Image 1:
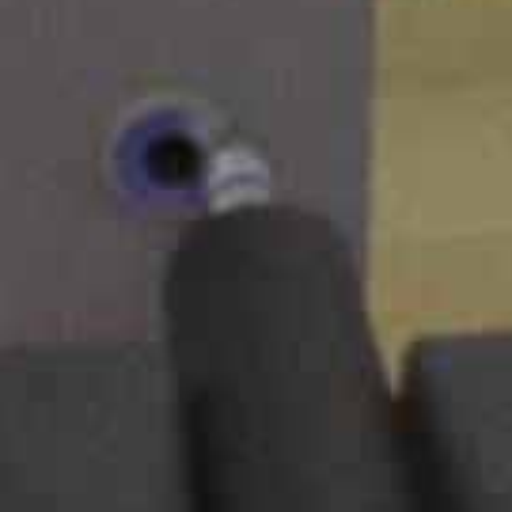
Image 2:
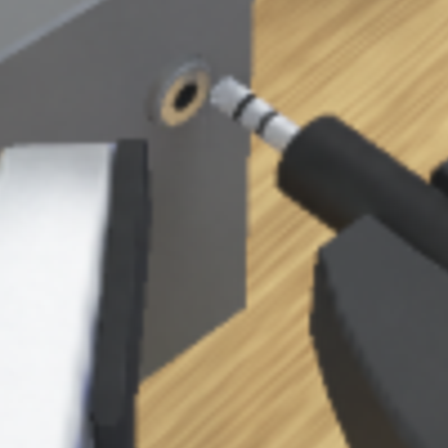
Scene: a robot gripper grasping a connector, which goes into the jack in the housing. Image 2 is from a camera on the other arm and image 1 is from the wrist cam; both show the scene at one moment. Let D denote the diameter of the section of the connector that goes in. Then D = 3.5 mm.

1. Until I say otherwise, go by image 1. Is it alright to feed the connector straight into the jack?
No. Move the connector 0.0037 m left and 0.0006 m towards the camera. Then slide it straight in.
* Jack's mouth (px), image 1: (172, 160)
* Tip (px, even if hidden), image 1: (236, 170)
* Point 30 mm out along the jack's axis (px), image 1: (205, 446)
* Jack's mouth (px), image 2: (185, 96)
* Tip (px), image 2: (219, 88)
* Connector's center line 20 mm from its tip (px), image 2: (348, 183)
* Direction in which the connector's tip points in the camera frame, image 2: [-0.71, -0.54, 0.46]
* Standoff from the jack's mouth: 0.0015 m
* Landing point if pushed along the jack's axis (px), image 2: (210, 81)
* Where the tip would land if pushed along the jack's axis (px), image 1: (234, 159)
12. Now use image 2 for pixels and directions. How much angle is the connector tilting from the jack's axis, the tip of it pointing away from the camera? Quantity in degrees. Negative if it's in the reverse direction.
0
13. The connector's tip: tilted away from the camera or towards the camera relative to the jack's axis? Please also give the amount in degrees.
0°
